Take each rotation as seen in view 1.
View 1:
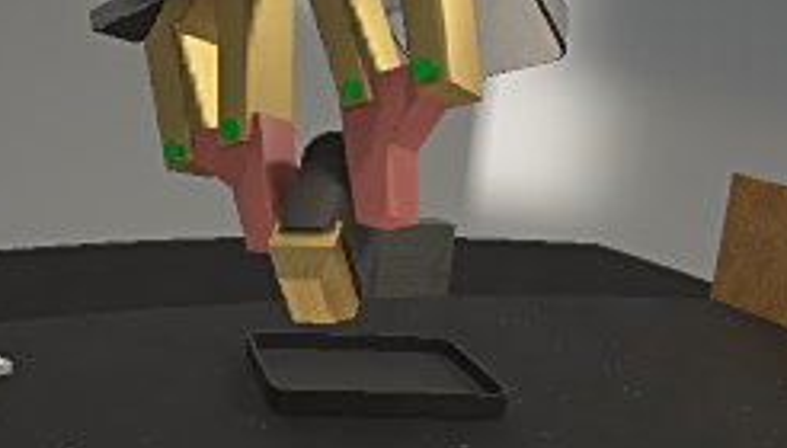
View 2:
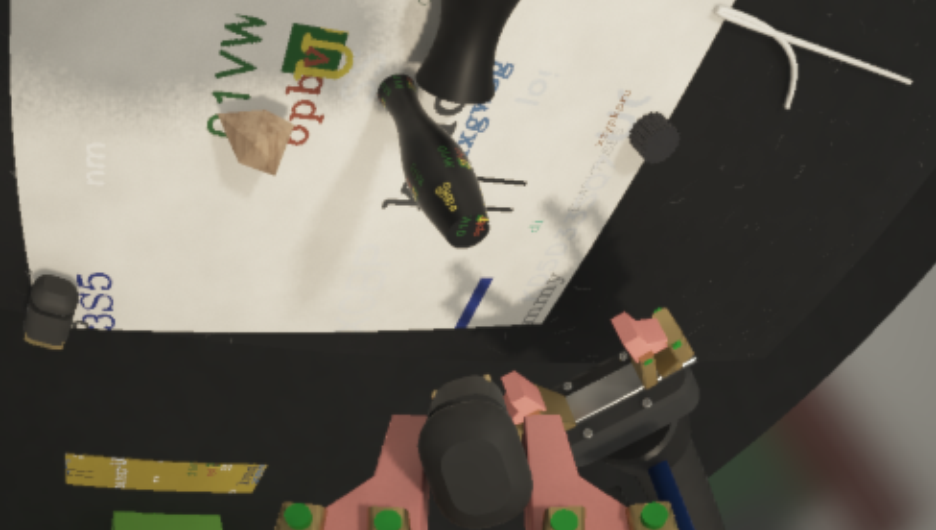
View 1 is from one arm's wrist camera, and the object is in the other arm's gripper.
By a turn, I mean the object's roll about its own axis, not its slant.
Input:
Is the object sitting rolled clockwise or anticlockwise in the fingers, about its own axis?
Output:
Clockwise
